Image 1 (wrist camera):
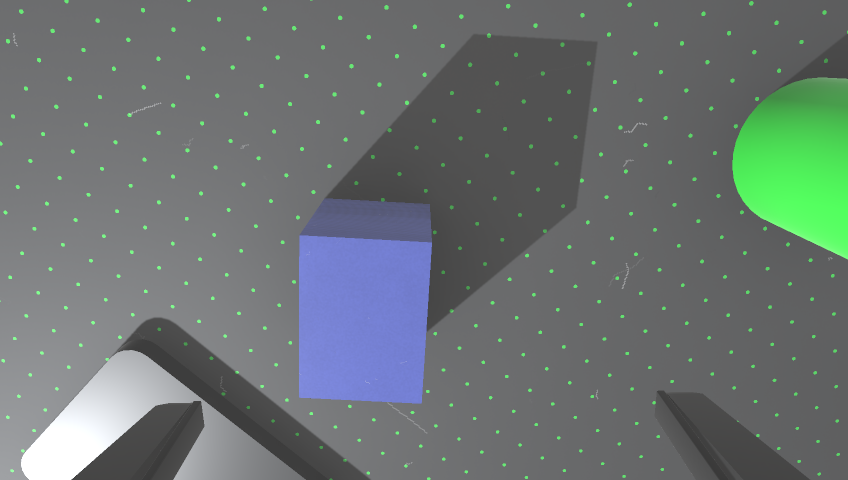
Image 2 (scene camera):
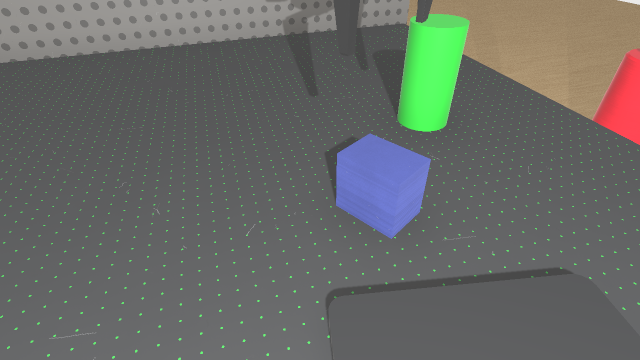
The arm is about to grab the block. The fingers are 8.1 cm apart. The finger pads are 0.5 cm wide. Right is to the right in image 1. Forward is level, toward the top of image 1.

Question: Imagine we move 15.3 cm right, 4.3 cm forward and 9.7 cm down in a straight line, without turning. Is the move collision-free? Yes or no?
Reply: No
